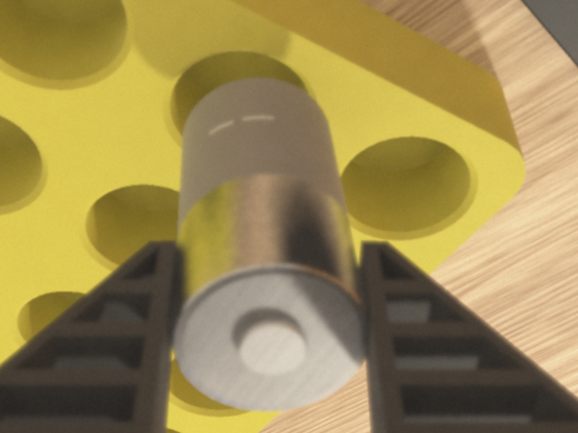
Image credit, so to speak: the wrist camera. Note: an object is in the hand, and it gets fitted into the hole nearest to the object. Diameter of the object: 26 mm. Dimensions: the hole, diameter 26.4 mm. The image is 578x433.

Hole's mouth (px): [240, 113]
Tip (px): [256, 142]
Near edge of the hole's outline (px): [241, 55]
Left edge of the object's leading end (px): [182, 142]
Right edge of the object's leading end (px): [330, 142]
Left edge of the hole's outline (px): [169, 111]
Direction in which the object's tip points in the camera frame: [-0.05, -0.54, 0.84]
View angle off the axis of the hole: 39 degrees

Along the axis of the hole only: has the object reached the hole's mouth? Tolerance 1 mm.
No
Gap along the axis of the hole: 11.9 mm
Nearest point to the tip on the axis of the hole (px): [238, 155]

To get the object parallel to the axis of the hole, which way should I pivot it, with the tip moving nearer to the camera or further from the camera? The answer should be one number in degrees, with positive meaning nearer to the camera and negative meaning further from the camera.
+9

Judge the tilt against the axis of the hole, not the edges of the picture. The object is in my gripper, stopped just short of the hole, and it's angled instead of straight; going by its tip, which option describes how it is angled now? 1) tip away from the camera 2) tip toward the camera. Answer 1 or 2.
1

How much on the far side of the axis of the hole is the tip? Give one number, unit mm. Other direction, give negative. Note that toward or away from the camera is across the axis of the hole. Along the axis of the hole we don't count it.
-3.2

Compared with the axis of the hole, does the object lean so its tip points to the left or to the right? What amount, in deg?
Left, 3 degrees

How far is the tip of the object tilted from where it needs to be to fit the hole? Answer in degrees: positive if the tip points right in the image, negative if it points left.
-3°
